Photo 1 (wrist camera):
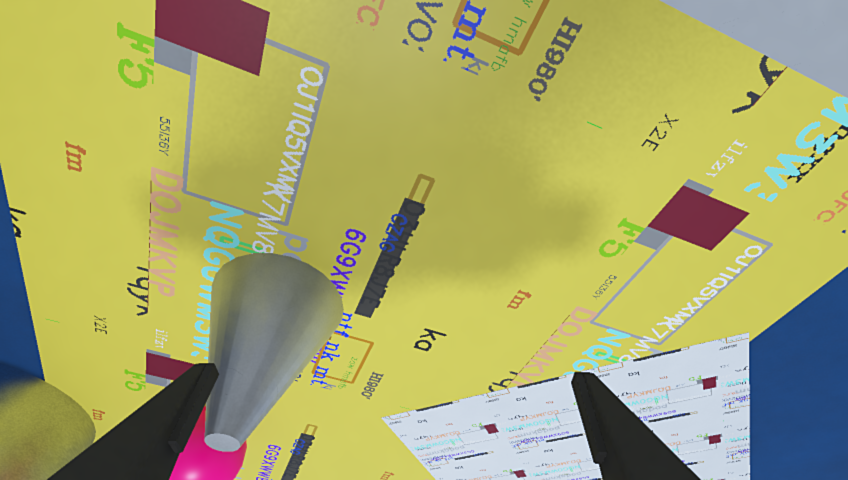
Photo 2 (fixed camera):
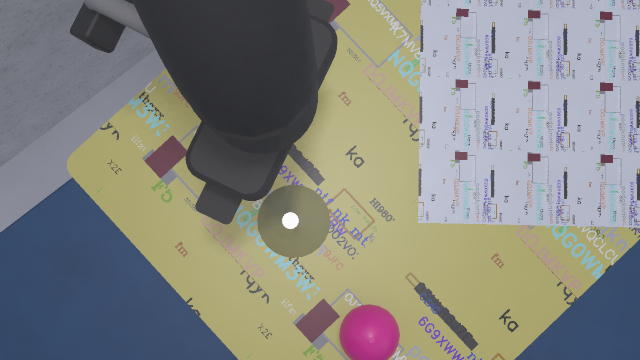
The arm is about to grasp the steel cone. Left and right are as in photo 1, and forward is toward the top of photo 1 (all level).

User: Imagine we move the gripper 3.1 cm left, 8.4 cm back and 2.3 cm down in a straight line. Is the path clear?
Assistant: No.
